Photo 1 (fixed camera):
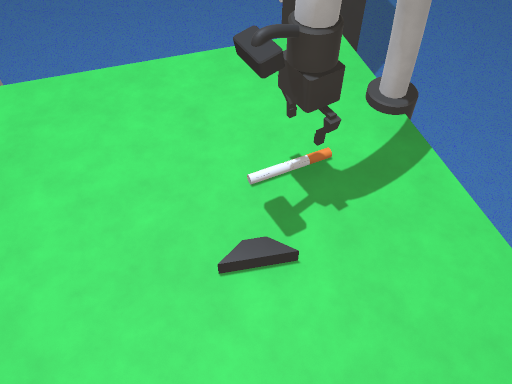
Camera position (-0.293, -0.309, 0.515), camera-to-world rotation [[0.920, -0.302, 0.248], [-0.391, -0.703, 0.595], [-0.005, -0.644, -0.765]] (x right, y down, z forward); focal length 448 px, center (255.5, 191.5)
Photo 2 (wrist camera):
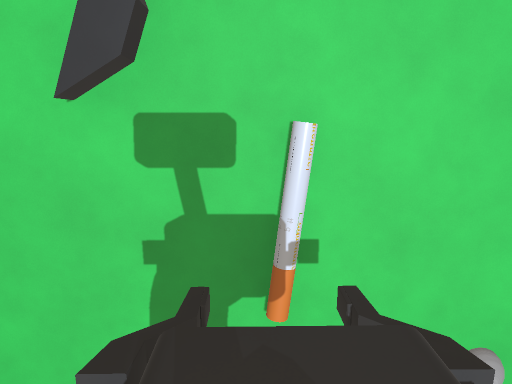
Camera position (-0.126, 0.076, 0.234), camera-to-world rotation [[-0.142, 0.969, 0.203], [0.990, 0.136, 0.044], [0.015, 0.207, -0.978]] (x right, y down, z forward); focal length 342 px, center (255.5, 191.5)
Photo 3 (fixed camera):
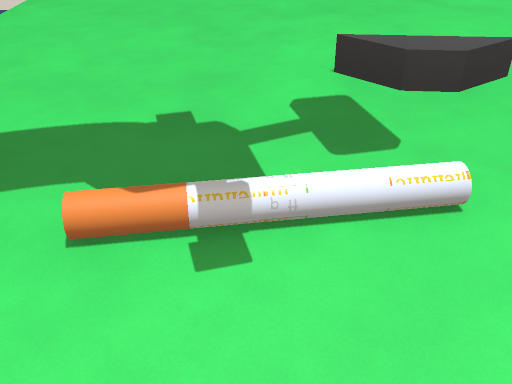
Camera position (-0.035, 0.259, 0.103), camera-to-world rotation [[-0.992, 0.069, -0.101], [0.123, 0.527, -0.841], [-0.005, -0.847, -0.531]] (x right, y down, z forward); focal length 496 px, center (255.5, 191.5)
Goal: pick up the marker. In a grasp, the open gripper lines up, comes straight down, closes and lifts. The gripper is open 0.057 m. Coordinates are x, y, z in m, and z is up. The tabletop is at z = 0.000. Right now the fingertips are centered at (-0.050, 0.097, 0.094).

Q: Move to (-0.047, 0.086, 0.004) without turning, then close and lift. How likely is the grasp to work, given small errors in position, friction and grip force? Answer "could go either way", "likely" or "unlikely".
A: unlikely

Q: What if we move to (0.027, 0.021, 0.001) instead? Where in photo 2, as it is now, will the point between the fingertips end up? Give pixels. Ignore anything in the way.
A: (148, 314)

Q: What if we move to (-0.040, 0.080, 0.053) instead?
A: (236, 272)

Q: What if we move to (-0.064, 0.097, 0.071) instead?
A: (274, 248)

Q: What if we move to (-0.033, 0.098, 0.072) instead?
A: (266, 304)
